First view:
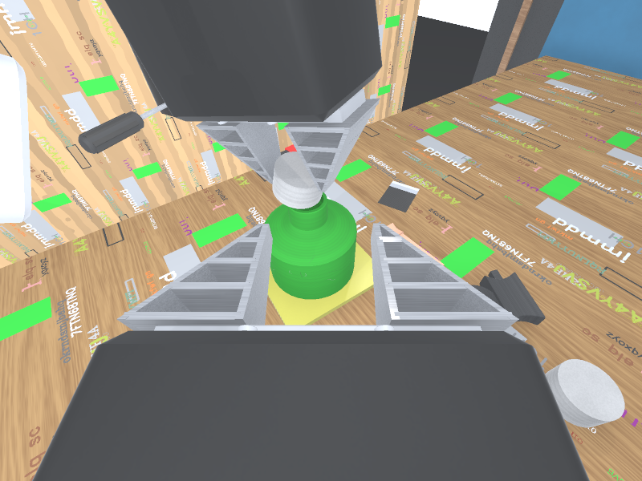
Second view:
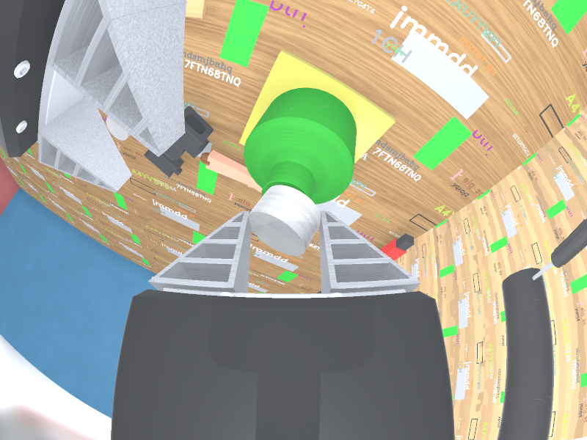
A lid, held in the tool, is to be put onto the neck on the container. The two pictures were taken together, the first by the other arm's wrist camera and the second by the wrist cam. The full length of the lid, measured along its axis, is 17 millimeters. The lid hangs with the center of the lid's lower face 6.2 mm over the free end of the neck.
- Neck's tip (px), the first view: (307, 199)
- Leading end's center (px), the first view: (297, 190)
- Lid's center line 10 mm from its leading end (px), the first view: (299, 178)
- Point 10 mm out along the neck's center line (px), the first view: (305, 186)
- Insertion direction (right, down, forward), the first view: [0.02, 0.67, 0.74]
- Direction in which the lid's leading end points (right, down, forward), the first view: [-0.22, 0.58, 0.79]
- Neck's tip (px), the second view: (285, 199)
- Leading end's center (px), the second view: (293, 208)
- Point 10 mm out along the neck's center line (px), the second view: (280, 214)
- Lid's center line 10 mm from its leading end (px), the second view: (283, 223)
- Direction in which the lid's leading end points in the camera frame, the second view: [0.48, -0.73, 0.49]
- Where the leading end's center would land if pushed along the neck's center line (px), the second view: (296, 199)
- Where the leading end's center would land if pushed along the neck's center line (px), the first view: (298, 197)

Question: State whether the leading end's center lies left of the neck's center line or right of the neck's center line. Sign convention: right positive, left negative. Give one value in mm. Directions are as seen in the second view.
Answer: 5.2

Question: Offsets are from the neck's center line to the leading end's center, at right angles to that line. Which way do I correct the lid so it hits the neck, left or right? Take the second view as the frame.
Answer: left

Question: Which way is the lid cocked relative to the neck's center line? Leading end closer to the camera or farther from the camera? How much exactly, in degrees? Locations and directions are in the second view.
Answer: 5° closer

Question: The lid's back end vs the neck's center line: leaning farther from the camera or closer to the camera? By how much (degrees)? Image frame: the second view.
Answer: 5° farther

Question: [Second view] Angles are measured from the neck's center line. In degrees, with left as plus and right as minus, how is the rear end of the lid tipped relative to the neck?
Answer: +14°

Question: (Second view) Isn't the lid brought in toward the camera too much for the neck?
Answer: Yes

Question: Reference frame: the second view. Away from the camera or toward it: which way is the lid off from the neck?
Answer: toward
